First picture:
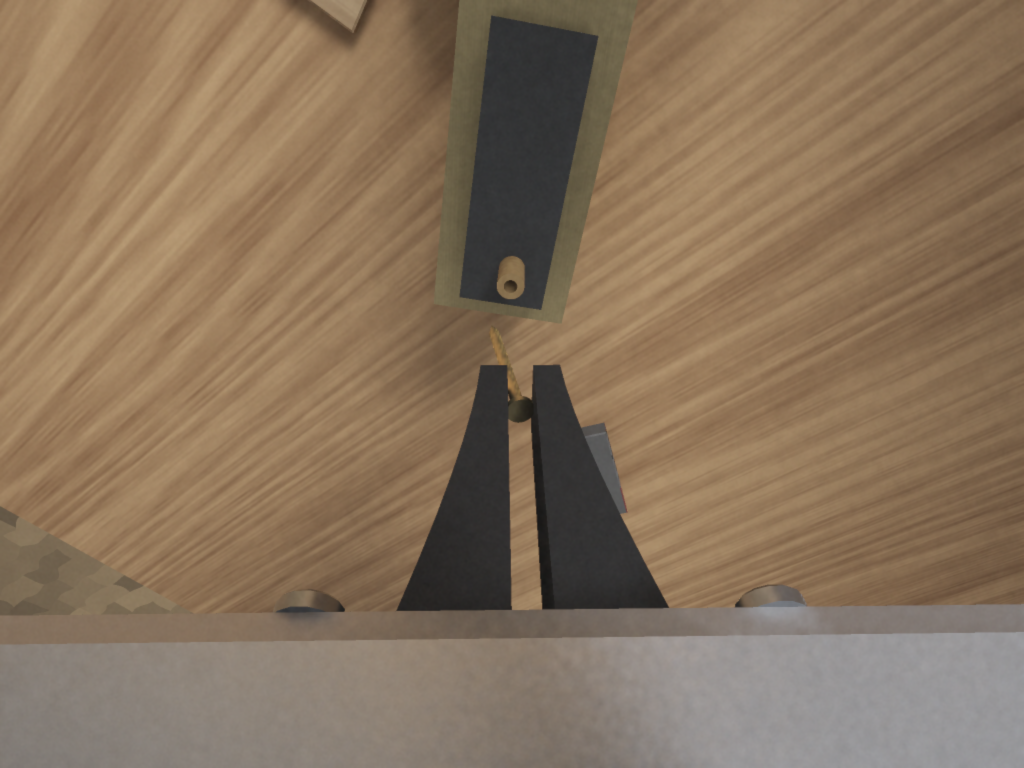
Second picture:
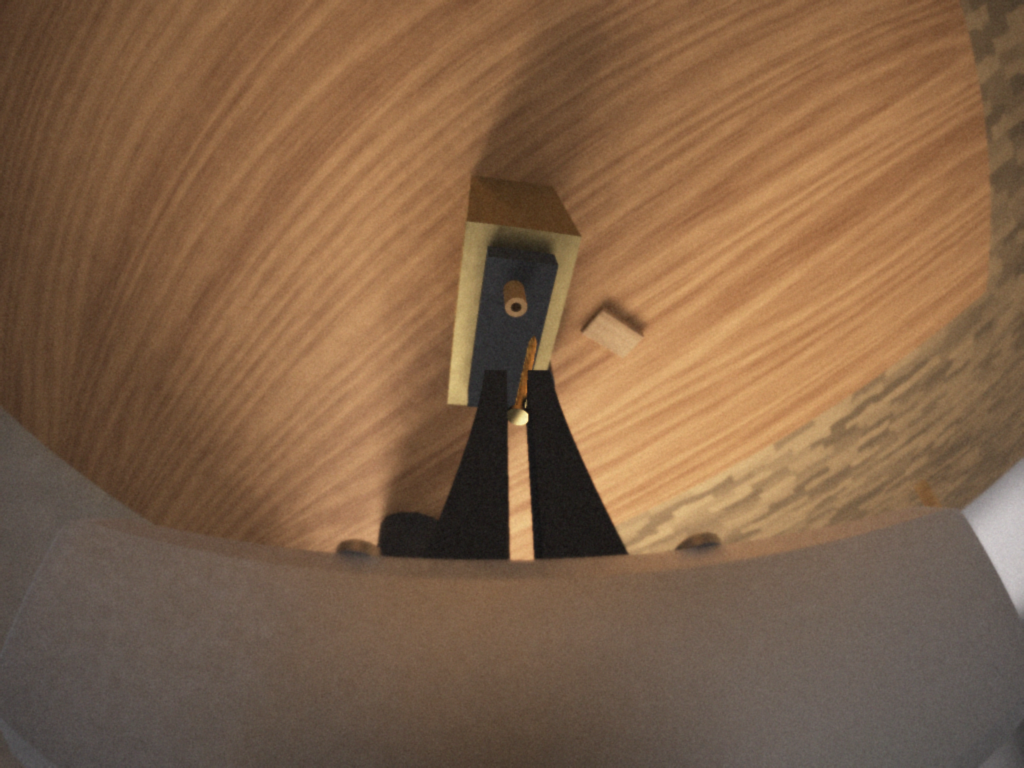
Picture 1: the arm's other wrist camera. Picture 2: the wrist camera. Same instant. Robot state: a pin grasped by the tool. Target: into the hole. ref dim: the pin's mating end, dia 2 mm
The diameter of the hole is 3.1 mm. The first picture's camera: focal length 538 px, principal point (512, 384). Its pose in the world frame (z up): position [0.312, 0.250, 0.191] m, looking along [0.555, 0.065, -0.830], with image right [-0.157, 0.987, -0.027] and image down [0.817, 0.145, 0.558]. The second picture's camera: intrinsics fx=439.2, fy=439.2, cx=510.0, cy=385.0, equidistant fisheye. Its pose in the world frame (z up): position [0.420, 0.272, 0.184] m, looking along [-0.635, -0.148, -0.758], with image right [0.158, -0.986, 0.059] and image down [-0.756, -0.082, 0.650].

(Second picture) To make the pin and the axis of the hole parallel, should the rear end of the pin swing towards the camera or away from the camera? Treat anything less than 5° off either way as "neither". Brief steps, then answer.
Tip at (534, 336)
20 mm back along its center line: (523, 389)
If it were straight, that would be at (543, 390)
The difference has a component of 2.8 px towards the camera
At about 3.59 px/mm, that's 2.8 / 3.59 = 0.8 mm
Its rear end leans asin(0.8 / 20) = 2° that way, so its tip points away from the camera
Answer: neither

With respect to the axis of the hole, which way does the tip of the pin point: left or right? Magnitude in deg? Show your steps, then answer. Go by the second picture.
Tip at (534, 336)
20 mm back along its center line: (523, 389)
If it were straight, that would be at (543, 390)
The difference has a component of 20.2 px left
At about 4.8 px/mm, that's 20.2 / 4.8 = 4.2 mm
Its rear end leans asin(4.2 / 20) = 12° that way, so its tip points right
Answer: right, 12°

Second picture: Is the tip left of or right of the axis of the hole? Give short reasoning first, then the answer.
Tip at (534, 336), hole at (516, 307)
Gap along the axis ≈ 16.4 mm
Pushed straight in, it lands at (528, 302)
Its miss has a component of 12.4 px right
Scale that way ≈ 3.64 px/mm
Offset = 12.4 / 3.64 = 3.4 mm
Answer: right
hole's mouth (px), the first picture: (510, 286)
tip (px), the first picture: (491, 326)
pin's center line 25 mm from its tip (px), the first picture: (516, 398)
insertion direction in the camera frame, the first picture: [0.03, -0.56, 0.83]
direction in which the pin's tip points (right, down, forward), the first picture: [-0.19, -0.55, 0.81]
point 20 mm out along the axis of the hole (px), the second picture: (522, 349)
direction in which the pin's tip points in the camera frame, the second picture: [0.16, -0.64, 0.75]
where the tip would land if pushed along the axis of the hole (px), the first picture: (496, 292)
